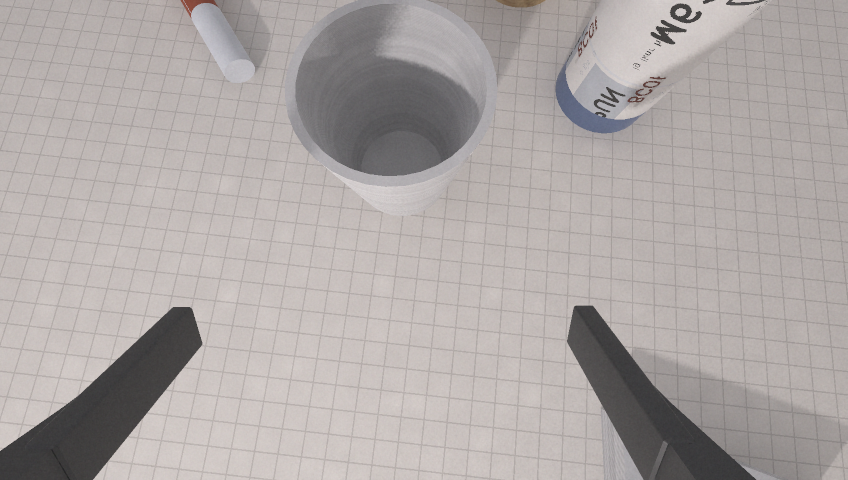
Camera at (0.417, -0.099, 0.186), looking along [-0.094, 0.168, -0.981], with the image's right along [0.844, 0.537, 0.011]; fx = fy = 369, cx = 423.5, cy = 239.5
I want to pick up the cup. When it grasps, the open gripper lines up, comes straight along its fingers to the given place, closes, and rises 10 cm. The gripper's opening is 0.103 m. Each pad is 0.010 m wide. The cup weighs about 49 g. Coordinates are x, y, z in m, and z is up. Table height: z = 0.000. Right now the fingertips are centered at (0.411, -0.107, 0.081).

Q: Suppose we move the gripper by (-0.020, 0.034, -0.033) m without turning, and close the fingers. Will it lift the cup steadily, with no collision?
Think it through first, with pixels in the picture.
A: Open fingertips: (265, 217) and (532, 216)
Their height above the table: 0.048 m
Way in: clear.
Between the pads: nothing. They close 0.002 m to the side of it.
Answer: No
